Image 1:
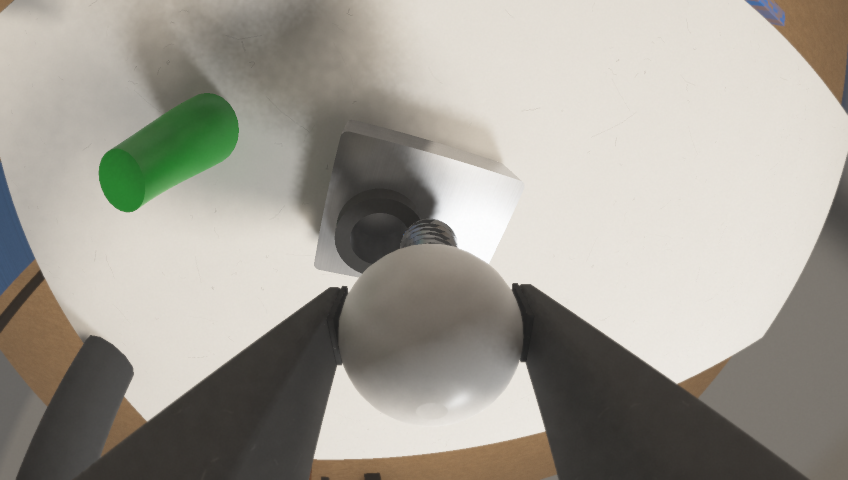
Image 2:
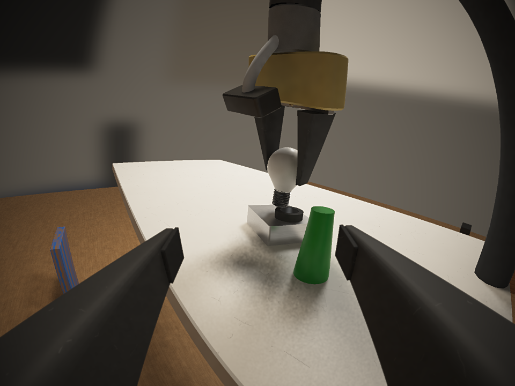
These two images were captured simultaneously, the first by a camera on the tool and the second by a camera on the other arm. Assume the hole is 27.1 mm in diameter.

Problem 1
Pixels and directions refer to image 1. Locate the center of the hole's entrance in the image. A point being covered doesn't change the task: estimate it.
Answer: (379, 240)
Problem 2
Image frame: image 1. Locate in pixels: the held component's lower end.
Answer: (429, 242)
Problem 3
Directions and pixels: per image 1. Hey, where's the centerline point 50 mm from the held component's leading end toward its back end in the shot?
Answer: (430, 316)
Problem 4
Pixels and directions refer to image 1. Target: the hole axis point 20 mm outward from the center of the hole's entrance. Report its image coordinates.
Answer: (381, 265)
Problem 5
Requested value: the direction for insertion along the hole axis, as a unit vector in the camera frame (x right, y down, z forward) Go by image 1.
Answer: [-0.15, -0.51, 0.85]
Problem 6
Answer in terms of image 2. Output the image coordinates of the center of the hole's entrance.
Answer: (289, 210)
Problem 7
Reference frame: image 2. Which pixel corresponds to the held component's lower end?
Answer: (280, 204)
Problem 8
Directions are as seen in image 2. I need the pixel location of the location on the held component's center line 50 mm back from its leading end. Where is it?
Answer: (285, 173)
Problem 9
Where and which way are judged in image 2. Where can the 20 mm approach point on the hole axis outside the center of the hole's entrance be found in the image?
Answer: (291, 196)
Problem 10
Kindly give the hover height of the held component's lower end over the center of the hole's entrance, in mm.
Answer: 2.0 mm
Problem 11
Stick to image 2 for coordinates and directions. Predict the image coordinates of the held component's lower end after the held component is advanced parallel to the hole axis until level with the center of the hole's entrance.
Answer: (279, 205)
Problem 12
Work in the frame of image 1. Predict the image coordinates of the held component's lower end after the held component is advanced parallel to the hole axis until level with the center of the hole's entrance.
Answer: (428, 240)
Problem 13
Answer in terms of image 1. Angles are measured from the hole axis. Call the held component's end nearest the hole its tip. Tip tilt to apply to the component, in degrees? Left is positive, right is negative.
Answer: +8°
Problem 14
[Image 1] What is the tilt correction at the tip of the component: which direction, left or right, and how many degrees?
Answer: Left, 8°
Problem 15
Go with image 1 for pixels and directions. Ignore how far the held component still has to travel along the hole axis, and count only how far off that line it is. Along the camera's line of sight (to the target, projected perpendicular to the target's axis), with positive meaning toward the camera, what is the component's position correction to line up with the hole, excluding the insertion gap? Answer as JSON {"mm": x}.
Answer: {"mm": 4.8}
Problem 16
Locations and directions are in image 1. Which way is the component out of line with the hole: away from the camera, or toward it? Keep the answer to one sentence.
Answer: It is out of line away from the camera.
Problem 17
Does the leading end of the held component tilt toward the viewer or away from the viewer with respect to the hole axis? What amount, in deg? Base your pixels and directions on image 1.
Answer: away, 4 degrees
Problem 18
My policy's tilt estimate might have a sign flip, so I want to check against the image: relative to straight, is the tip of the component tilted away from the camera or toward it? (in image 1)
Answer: The tip is tilted away from the camera.
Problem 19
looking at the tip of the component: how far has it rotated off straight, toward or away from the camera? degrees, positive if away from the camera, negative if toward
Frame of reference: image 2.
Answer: +8°
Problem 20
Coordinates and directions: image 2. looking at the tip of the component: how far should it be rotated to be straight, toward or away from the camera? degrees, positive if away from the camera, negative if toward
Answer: -8°
